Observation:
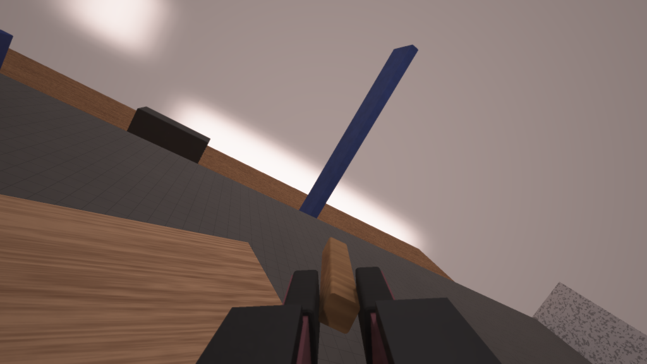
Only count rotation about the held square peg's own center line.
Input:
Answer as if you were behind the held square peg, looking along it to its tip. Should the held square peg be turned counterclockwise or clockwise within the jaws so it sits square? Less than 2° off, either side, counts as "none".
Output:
Counterclockwise
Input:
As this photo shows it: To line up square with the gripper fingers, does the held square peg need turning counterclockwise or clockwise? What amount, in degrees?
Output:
29° counterclockwise
